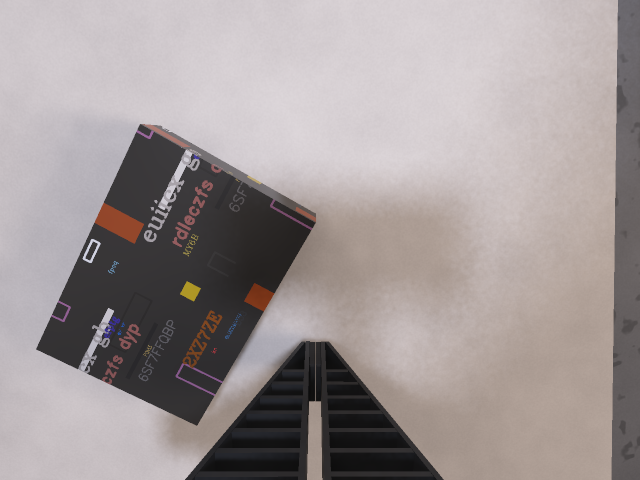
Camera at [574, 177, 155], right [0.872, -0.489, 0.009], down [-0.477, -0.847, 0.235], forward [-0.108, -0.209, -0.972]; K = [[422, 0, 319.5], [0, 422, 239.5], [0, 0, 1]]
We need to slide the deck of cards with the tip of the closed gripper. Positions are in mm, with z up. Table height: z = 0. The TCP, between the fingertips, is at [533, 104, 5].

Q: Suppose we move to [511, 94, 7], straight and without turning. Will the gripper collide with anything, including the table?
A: No

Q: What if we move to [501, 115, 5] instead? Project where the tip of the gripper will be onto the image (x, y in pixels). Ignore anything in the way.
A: [230, 372]
